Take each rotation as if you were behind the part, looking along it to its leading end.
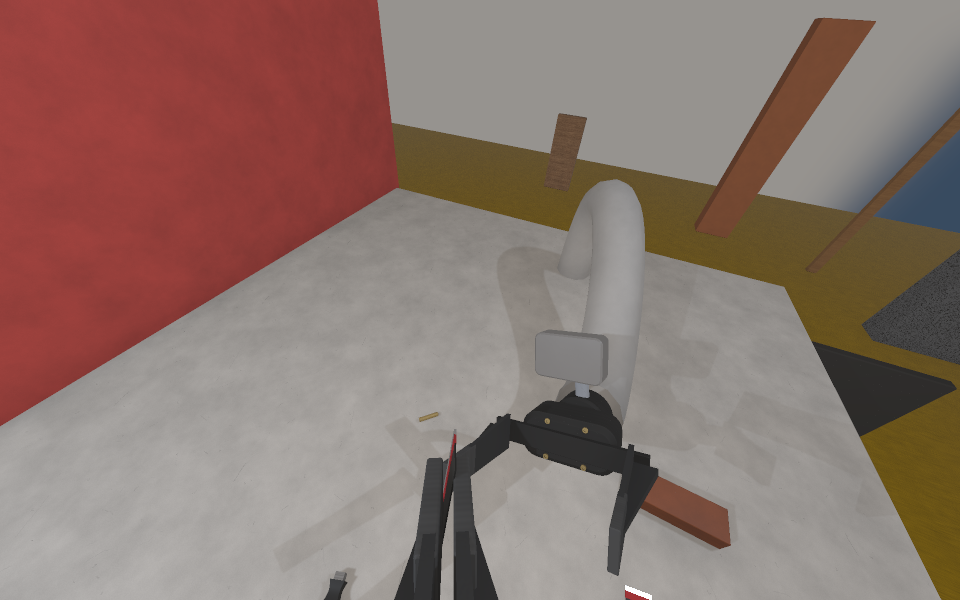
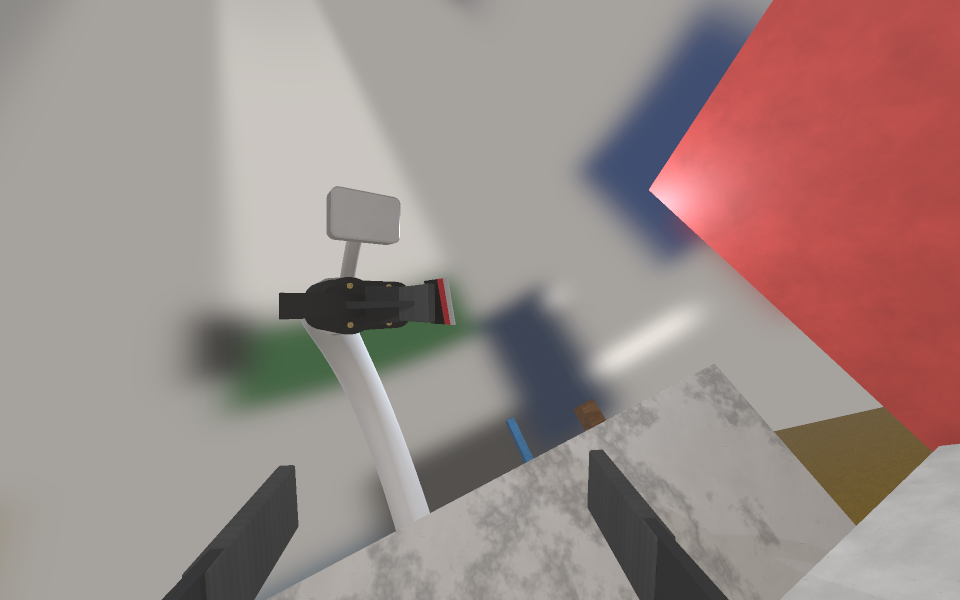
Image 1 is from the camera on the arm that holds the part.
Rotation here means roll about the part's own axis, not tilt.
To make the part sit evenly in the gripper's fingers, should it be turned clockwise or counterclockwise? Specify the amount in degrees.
counterclockwise, 10 deg

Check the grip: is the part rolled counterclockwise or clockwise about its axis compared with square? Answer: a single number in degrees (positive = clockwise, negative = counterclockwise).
+10
